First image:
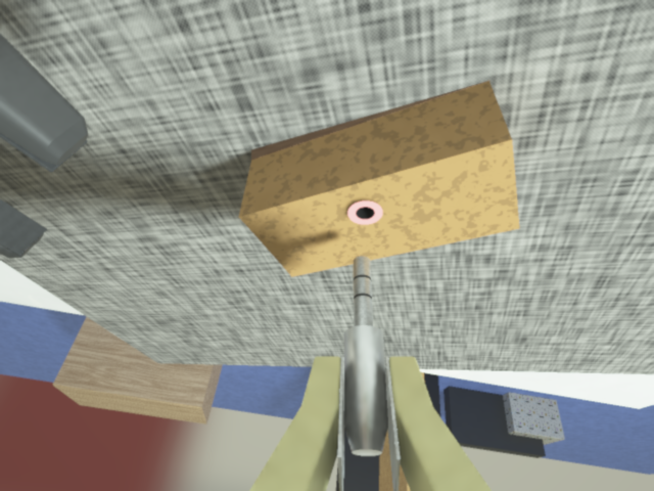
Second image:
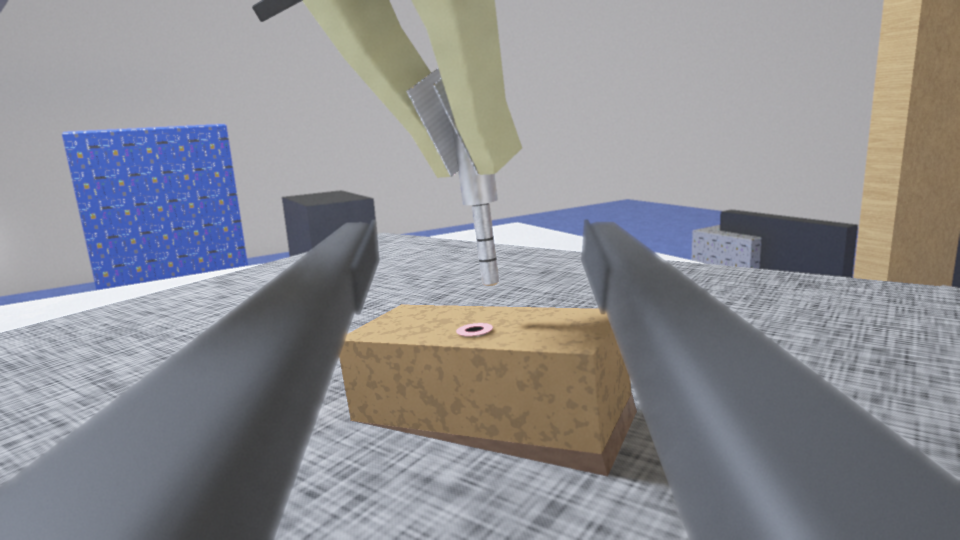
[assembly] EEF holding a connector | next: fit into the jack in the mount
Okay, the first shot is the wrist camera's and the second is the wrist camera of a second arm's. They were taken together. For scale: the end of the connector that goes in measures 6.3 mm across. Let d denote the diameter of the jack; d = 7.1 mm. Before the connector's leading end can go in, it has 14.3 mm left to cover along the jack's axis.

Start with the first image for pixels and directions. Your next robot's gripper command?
Shift the connector 1.8 mm right and 9.4 mm towards the camera. Then slide it straight in.
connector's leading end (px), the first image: (361, 259)
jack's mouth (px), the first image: (365, 213)
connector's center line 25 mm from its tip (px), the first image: (363, 320)
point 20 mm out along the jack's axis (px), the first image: (366, 256)
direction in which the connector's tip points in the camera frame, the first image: [0.03, -0.79, 0.62]
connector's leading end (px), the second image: (491, 284)
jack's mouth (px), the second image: (474, 329)
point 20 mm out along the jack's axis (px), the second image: (467, 275)
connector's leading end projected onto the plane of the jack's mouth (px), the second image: (495, 322)
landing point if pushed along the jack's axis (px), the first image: (360, 229)
